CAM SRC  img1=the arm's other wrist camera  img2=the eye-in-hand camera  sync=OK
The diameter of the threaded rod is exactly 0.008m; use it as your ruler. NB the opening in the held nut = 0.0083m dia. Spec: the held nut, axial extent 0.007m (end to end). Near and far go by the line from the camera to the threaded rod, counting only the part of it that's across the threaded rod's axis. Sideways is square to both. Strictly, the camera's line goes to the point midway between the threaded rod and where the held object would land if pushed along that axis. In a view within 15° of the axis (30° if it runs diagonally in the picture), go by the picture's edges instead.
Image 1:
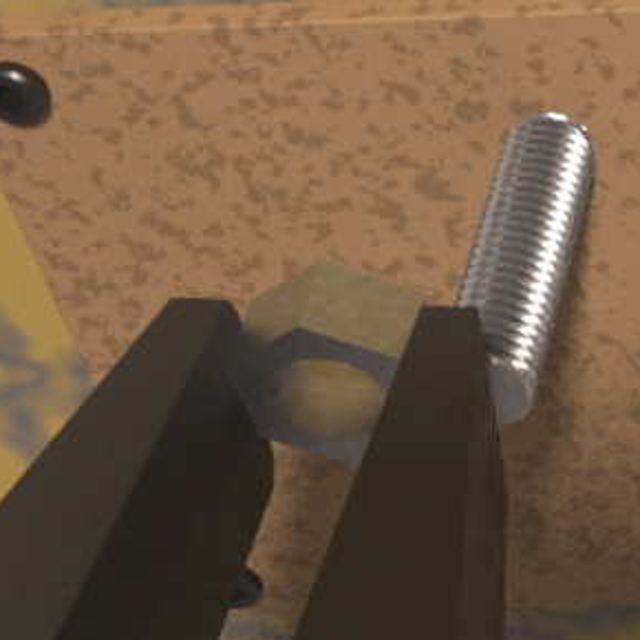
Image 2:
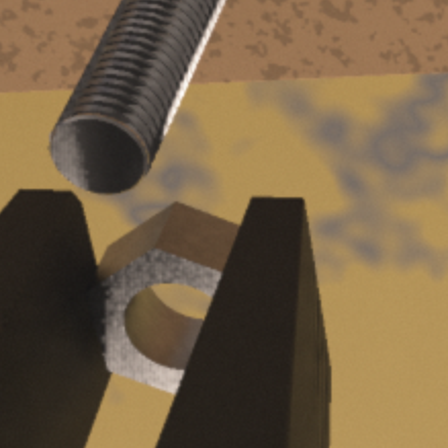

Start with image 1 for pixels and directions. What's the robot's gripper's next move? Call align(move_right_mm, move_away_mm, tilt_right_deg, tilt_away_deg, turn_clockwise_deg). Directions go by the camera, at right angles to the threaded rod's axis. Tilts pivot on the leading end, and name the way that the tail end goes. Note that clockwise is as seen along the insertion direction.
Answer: align(10.2, 5.9, -1, -4, 0)
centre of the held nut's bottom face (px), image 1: [353, 329]
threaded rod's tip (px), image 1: [481, 393]
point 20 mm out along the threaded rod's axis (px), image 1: [423, 593]
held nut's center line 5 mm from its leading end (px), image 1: [336, 380]
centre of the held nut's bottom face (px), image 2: [199, 277]
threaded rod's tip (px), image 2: [98, 157]
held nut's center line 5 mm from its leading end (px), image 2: [183, 313]
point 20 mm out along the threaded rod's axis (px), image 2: [17, 321]
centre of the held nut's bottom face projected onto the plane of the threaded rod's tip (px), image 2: [208, 252]
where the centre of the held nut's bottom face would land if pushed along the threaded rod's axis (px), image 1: [364, 300]
